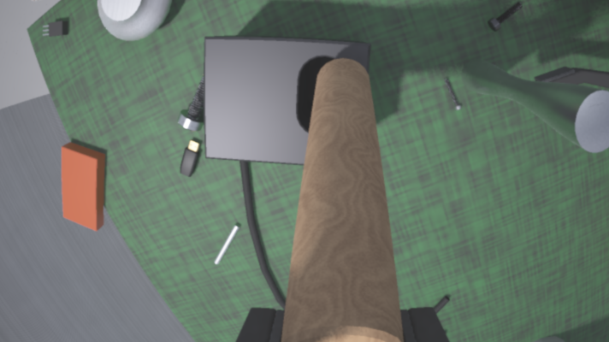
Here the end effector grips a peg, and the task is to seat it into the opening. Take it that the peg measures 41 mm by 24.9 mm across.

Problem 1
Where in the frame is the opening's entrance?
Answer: x=322, y=96
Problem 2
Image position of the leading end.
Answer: x=343, y=97
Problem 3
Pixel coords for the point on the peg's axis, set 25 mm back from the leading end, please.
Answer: x=343, y=123
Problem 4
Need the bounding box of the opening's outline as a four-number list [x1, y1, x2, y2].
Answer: [297, 56, 348, 135]
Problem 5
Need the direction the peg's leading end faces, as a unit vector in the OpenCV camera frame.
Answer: [0.01, -0.57, 0.82]
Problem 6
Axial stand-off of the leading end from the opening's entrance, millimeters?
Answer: Hard to tell when looking along the axis: probably 3 to 23 mm. A side view would help.
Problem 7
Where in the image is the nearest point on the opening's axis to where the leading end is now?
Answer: x=321, y=100
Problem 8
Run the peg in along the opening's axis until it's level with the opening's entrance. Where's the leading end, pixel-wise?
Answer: x=342, y=93
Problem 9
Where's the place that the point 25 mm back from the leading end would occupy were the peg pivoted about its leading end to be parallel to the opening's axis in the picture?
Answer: x=343, y=107
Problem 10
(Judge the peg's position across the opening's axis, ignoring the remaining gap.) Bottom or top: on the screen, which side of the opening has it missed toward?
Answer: top
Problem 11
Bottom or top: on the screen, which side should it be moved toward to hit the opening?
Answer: bottom
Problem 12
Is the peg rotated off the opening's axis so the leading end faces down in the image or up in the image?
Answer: up
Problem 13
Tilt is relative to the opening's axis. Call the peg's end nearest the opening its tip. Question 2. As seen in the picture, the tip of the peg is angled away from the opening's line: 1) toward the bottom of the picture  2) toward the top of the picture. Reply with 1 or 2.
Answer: 2
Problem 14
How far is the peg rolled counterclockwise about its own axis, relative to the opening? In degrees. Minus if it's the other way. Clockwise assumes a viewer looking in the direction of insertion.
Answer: 4
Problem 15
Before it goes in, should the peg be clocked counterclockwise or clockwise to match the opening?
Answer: clockwise
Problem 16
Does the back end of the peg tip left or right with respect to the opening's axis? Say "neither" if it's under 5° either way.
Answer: neither
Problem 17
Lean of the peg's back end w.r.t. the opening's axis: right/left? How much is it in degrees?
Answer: 0°
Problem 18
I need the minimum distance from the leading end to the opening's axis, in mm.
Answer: 10.5 mm
